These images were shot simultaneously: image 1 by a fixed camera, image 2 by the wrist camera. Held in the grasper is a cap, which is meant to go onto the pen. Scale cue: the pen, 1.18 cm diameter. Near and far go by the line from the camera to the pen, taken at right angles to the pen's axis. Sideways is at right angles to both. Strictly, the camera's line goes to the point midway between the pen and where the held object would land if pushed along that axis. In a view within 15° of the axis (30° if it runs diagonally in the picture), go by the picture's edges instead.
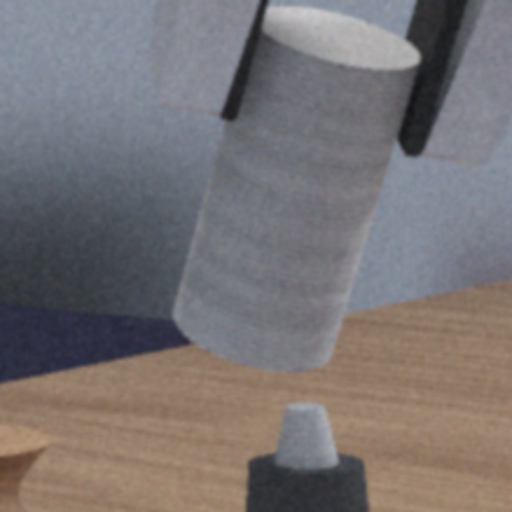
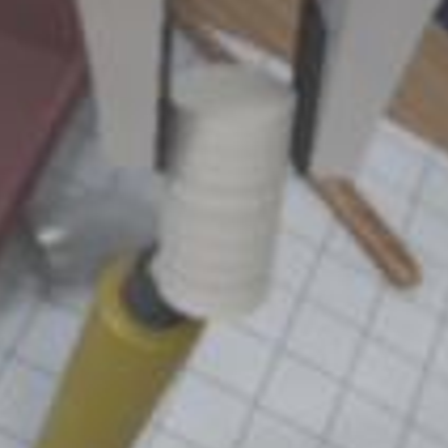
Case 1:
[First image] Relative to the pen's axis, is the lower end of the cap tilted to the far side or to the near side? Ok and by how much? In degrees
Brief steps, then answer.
If it were straight, the cap would be seen about 81° from end-on
It's seen about 67° from end-on
Its rear end leans 81 - 67 = 14° to the near side, so its lower end points to the far side
So: 14 degrees to the far side
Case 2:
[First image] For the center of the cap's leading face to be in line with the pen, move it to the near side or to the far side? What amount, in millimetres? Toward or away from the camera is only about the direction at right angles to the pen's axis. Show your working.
The first image: lower end at [251, 334], pen at [304, 406]
The second image: lower end at [214, 286], pen at [179, 251]
Let g be the gap along the axis, d the offset away from the first image's camera, and s the offset to the right in the first image
s ≈ -4.8 mm
In the first image it looks 6.9 mm out along the axis: 0.98 g + 0.18 d = 6.9
In the second image it looks -2.3 mm out along the axis: 0.65 g - 0.74 d - 0.15 s = -2.3
Solving: g = 5.4 mm, d = 8.8 mm
So: 8.8 mm to the near side
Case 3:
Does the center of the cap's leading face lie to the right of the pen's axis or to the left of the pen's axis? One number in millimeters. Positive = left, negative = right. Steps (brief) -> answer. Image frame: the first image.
Lower end at [251, 334], pen at [304, 406]
Gap along the axis ≈ 5.4 mm
Pushed straight on, it lands at [252, 390]
Its miss has a component of 51.6 px left
Scale that way ≈ 10.79 px/mm
Offset = 51.6 / 10.79 = 4.8 mm
So: 4.8
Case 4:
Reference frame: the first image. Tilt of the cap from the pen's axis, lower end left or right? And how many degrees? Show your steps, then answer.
Lower end at [251, 334]
30 mm back along its center line: [334, 45]
If it were straight, that would be at [243, 22]
The difference has a component of 89.1 px right
At about 10.92 px/mm, that's 89.1 / 10.92 = 8.2 mm
Its rear end leans asin(8.2 / 30) = 16° that way, so its lower end points left
So: 16 degrees left
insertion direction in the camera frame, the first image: [0.04, 1.00, 0.08]
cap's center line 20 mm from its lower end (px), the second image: [225, 164]
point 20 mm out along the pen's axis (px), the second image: [223, 165]
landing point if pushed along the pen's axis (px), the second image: [202, 307]
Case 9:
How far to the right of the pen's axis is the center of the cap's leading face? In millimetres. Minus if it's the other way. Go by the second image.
6.7
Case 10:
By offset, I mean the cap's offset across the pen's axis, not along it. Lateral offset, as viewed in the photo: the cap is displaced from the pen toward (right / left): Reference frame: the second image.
Right
